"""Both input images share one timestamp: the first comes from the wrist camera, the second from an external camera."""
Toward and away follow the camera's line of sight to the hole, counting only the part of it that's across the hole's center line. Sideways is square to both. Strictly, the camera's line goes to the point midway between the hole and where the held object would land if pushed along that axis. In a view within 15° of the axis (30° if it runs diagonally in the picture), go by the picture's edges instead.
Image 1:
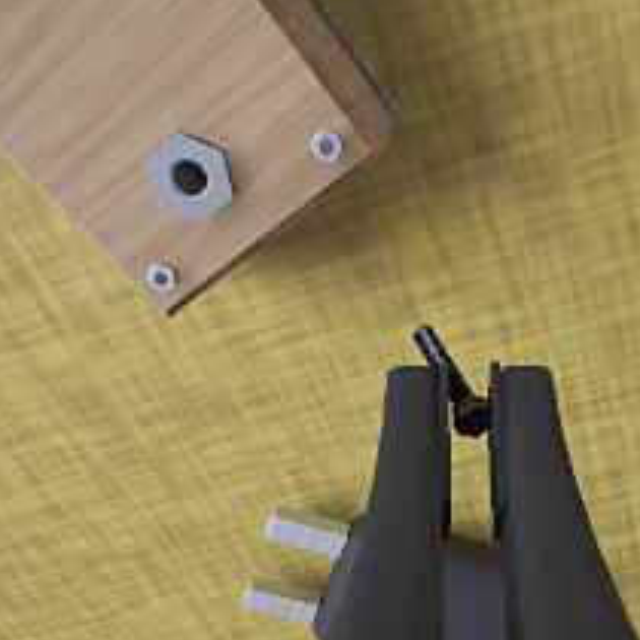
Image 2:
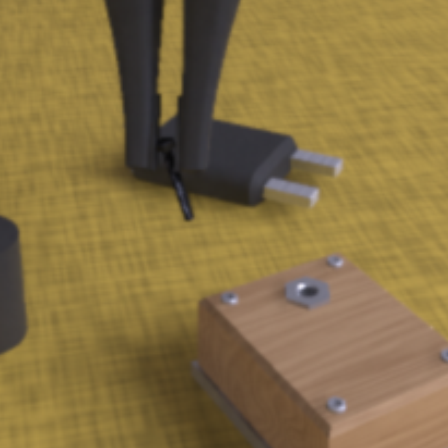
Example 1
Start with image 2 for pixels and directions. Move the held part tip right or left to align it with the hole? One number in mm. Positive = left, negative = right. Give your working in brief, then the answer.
Leading end at (189, 218), hole at (307, 290)
Gap along the axis ≈ 6.3 mm
Pushed straight in, it lands at (189, 239)
Its miss has a component of 118.5 px left
Scale that way ≈ 4.01 px/mm
Offset = 118.5 / 4.01 = 29.6 mm
Final answer: -29.6

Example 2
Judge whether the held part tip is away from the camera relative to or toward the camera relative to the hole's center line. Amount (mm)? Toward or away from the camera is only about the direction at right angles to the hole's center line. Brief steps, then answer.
Image 2: leading end at (189, 218), hole at (307, 290)
Image 1: leading end at (422, 333), hole at (189, 179)
Let g be the gap along the axis, d the offset away from image 2's camera, and s the offset to the right in image 2
s ≈ -29.5 mm
In image 2 it looks 16.4 mm out along the axis: 0.82 g + 0.57 d + 0.04 s = 16.4
In image 1 it looks 35.5 mm across the axis (right is positive): 0.77 d - 0.64 s = 35.5
Solving: g = 6.4 mm, d = 21.6 mm
Final answer: away, 21.6 mm

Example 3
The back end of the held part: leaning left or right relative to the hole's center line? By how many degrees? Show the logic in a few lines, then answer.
Leading end at (189, 218)
20 mm back along its center line: (167, 151)
If it were straight, that would be at (189, 150)
The difference has a component of 22.1 px left
At about 4.03 px/mm, that's 22.1 / 4.03 = 5.5 mm
Its back end leans asin(5.5 / 20) = 16° that way, so its leading end points right
Final answer: left, 16°

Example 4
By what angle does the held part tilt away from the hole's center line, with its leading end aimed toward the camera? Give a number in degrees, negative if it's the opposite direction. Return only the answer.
+1
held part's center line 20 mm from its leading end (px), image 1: (468, 408)
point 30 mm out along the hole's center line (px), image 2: (312, 182)
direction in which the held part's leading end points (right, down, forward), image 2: [0.26, 0.88, 0.39]
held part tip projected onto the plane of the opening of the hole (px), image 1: (423, 313)
